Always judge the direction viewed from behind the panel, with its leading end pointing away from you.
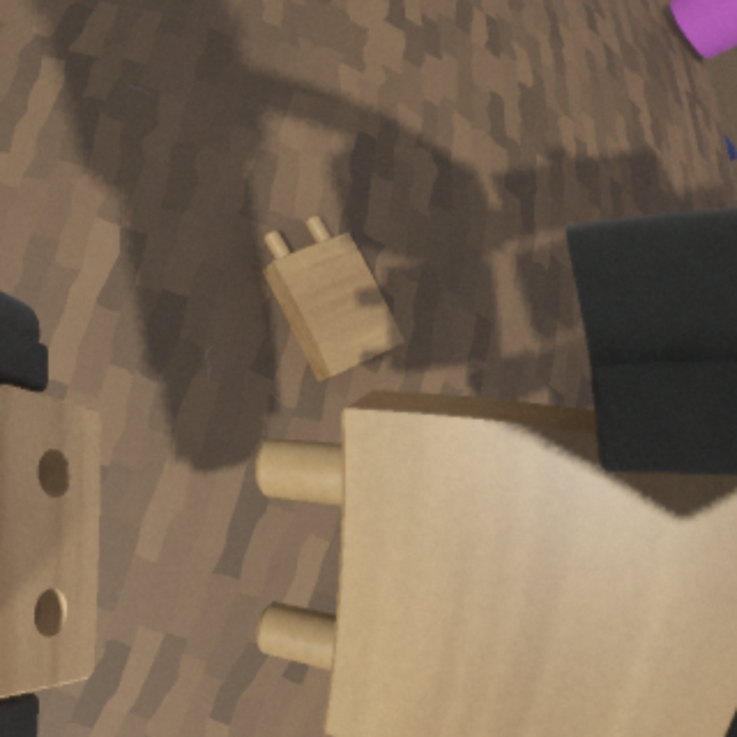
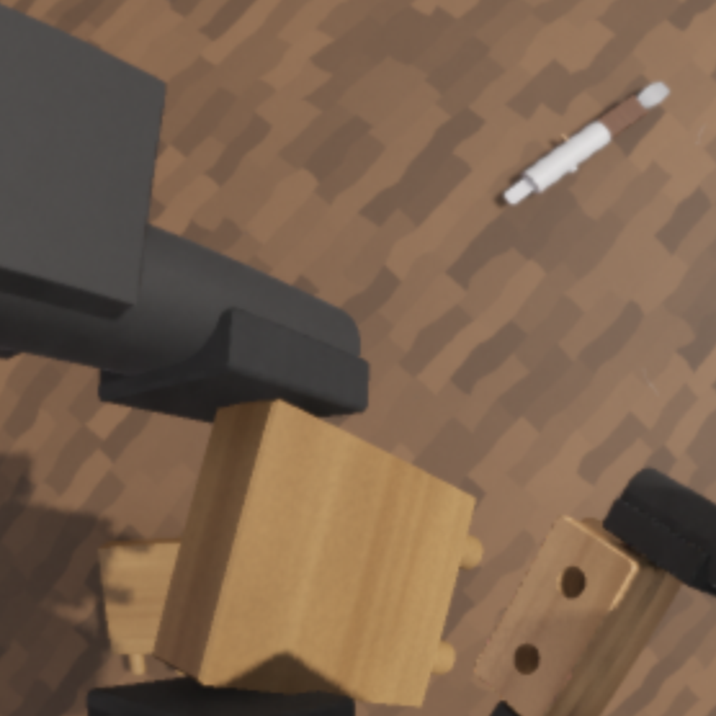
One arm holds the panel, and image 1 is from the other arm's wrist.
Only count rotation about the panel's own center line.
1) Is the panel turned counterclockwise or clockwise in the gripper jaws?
clockwise
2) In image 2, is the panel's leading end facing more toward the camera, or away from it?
away
